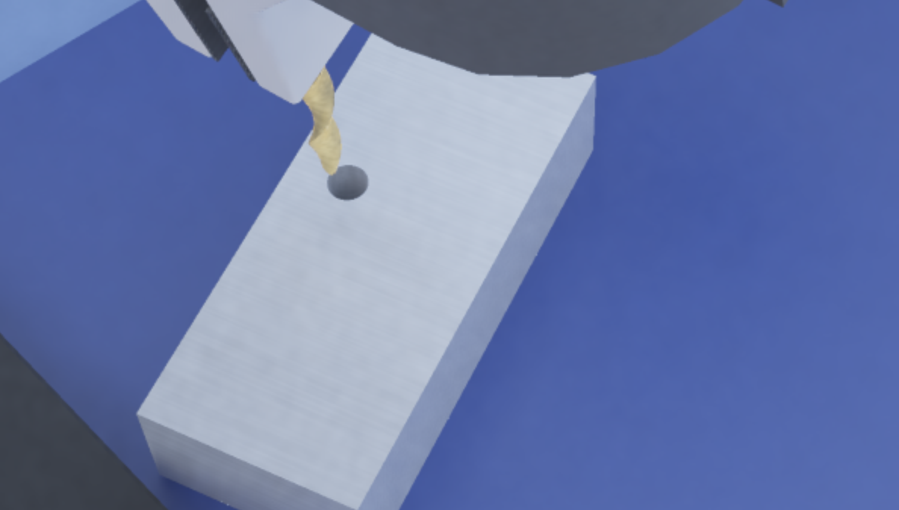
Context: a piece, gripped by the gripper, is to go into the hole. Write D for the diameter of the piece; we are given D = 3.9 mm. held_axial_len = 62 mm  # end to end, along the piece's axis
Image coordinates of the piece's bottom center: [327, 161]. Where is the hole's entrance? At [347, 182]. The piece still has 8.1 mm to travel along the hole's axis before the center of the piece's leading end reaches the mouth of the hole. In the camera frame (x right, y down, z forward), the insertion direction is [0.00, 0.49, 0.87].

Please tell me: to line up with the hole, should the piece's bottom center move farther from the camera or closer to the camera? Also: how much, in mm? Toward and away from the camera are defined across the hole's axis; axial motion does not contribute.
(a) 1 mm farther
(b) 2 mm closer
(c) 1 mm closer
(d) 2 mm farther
d
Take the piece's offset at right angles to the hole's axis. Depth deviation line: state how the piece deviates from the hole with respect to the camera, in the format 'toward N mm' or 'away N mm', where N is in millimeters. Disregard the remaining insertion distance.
toward 2 mm
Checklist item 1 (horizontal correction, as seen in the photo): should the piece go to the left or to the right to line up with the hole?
Right
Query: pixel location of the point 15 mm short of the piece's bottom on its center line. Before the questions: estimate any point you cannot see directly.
[316, 89]
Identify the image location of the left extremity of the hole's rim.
[326, 185]
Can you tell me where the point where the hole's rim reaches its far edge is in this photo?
[345, 165]
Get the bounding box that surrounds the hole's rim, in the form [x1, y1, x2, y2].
[326, 164, 368, 200]
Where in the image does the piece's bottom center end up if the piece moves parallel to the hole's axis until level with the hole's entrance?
[333, 197]
